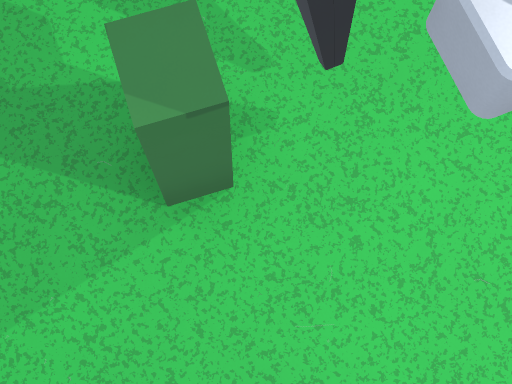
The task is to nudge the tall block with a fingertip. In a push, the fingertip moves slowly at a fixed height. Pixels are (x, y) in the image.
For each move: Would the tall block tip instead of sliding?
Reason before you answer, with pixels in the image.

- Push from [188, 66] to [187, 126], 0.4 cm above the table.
Center of mass: [179, 118]
The push is 0.4 cm up, and the edge of the base is 2.0 cm past the center of mass.
Tipping takes table friction over about 5.0, and most tables have less.
Answer: No
